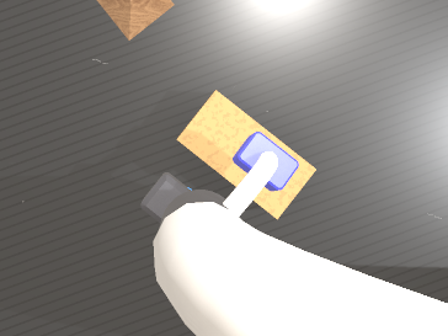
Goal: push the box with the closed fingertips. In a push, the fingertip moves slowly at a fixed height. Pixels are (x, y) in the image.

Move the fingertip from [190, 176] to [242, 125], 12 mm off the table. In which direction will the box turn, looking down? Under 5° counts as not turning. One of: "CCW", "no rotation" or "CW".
CW
